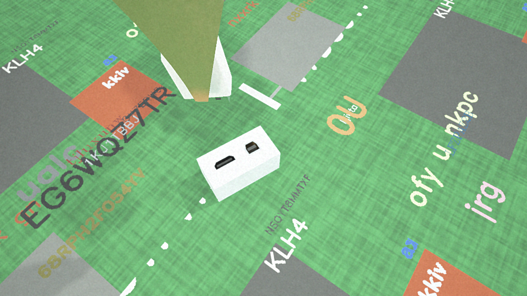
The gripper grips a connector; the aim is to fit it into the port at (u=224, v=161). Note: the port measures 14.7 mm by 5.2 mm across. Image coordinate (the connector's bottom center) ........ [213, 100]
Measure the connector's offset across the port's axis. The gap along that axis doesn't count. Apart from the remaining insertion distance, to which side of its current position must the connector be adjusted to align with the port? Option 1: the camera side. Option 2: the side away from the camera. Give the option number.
2
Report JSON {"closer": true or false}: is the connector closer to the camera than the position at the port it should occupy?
{"closer": true}
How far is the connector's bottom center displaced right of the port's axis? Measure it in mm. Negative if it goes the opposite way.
+2.2
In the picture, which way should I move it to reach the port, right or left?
left
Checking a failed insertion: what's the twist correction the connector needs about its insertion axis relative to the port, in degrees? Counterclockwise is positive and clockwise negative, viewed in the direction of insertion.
32°
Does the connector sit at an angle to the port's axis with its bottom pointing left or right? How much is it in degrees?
7 deg right
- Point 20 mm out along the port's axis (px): [220, 147]
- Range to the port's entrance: 22.2 cm
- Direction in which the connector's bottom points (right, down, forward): [0.11, 0.42, 0.90]
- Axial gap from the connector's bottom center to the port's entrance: 85.4 mm
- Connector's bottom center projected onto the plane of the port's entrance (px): [232, 180]
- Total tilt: 7 deg
